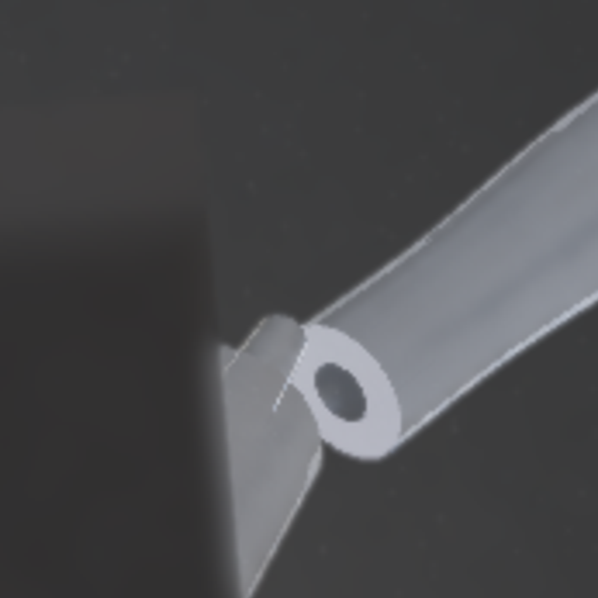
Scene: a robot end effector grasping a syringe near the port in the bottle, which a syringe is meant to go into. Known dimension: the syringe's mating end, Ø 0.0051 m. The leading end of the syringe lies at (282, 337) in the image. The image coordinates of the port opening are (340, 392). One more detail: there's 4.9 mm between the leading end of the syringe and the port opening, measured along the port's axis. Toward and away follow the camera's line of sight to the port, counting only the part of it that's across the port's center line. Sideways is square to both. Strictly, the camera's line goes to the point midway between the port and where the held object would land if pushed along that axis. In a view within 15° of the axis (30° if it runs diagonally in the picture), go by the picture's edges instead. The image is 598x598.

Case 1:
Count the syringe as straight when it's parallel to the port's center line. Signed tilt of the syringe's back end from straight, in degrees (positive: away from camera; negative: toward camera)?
-16°

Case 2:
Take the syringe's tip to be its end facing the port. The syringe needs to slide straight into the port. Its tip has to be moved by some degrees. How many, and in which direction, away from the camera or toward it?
16 degrees, toward the camera.

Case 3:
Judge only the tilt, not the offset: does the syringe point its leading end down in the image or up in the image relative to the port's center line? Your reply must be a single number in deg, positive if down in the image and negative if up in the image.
-15

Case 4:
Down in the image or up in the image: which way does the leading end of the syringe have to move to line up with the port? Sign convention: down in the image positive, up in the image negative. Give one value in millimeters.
6.3

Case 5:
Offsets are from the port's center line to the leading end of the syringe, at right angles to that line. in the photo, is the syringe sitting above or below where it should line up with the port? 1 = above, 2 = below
1

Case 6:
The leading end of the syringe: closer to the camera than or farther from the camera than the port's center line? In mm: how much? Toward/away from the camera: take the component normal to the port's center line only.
closer, 4.8 mm

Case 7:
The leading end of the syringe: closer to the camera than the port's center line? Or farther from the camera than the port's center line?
closer
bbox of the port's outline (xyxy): [314, 363, 366, 422]
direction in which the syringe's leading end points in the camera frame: [0.40, -0.59, 0.71]
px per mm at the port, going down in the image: 12.2
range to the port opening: 13.8 cm
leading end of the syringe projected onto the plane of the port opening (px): (322, 308)
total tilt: 22°
